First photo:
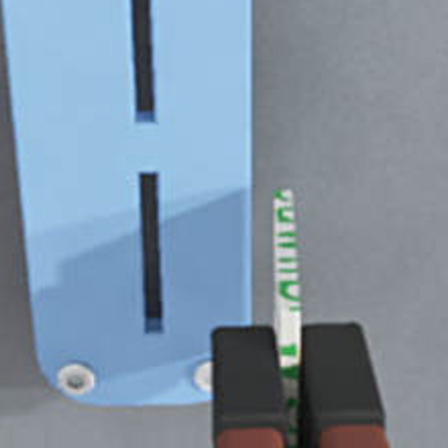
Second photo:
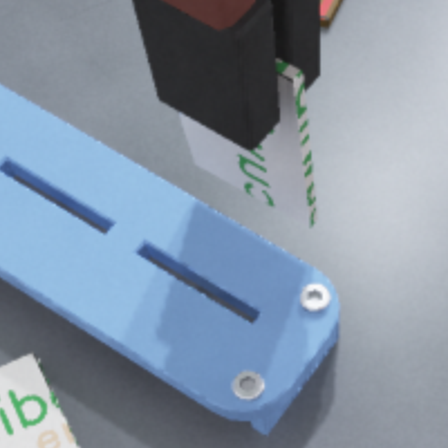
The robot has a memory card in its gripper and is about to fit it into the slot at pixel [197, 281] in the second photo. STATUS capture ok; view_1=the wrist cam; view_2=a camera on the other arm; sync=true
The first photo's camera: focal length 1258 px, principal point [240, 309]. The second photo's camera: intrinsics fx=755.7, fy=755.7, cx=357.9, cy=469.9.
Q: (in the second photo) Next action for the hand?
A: Tilt the memory card's tail end 2° right, pivoting on its leading end. Move the memory card 13.1 mm left and 11.8 mm towards the camera. Then slide it straight in.

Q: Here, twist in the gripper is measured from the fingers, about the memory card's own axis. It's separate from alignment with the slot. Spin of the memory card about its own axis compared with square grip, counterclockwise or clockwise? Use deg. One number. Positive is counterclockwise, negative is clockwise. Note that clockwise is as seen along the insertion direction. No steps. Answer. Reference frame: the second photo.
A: 0

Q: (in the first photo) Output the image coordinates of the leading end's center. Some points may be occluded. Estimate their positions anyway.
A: [282, 272]

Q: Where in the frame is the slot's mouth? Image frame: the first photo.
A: [150, 257]

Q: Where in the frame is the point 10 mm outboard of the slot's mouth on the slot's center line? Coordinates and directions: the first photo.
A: [148, 292]

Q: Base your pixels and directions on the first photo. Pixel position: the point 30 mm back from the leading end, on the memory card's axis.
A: [288, 395]

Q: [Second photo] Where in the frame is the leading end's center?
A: [255, 192]

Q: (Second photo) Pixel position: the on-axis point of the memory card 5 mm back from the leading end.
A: [251, 172]

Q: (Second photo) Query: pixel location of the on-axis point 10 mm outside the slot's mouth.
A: [186, 246]

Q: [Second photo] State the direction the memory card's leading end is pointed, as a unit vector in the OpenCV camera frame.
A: [0.01, 0.28, 0.96]

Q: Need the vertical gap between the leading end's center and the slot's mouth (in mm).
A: 4.8 mm

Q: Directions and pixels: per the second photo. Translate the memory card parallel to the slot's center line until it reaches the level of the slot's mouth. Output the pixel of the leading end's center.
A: [258, 209]

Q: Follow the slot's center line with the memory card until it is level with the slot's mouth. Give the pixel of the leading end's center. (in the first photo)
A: [280, 256]
